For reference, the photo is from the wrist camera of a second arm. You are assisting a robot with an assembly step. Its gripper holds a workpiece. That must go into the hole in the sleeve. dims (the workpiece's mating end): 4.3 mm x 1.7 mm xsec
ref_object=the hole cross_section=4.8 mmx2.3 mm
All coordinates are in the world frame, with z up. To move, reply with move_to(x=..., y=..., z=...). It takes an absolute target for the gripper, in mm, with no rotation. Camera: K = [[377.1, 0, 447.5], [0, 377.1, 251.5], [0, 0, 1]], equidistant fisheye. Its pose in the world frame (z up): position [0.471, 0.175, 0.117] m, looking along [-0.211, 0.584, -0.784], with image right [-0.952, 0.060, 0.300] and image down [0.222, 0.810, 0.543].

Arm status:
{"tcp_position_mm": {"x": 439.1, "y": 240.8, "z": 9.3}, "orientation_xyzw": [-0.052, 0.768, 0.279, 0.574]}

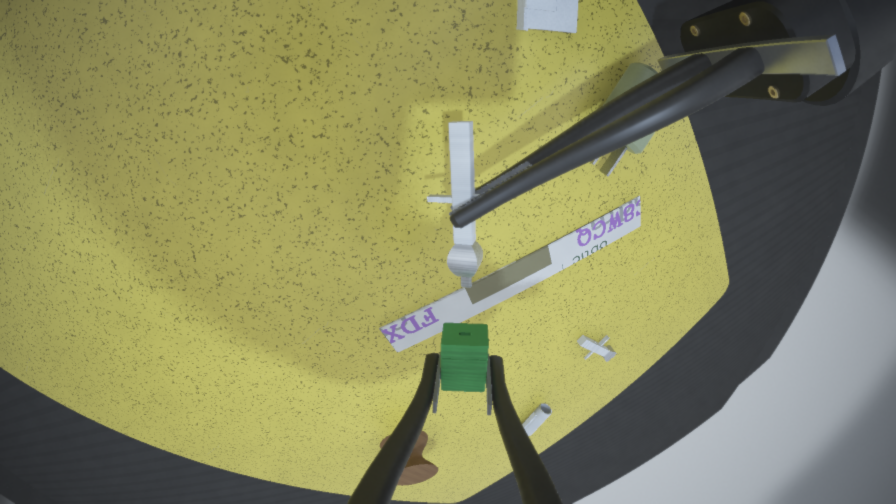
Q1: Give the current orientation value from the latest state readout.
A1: [-0.052, 0.768, 0.279, 0.574]
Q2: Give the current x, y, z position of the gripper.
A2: {"x": 439.1, "y": 240.8, "z": 9.3}
